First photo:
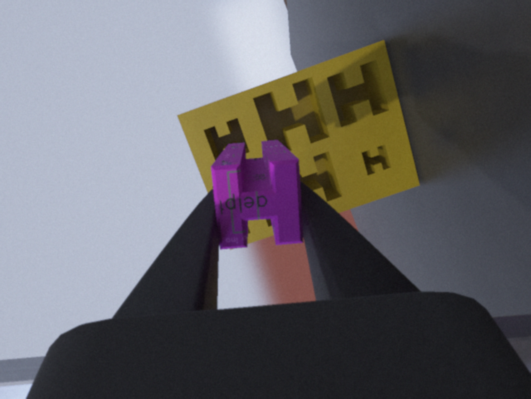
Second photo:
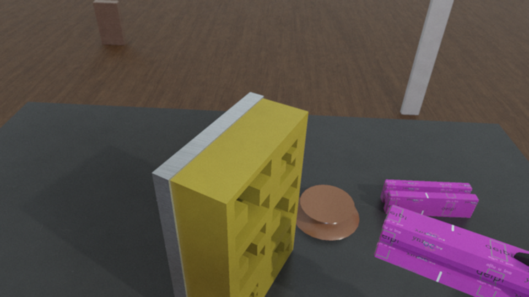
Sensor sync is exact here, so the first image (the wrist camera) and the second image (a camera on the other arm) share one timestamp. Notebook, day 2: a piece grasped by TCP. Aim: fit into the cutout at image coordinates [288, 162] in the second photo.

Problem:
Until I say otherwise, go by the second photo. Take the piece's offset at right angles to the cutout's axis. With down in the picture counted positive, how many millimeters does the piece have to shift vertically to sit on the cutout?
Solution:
-23 mm
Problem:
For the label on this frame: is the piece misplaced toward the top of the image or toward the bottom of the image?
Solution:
Bottom
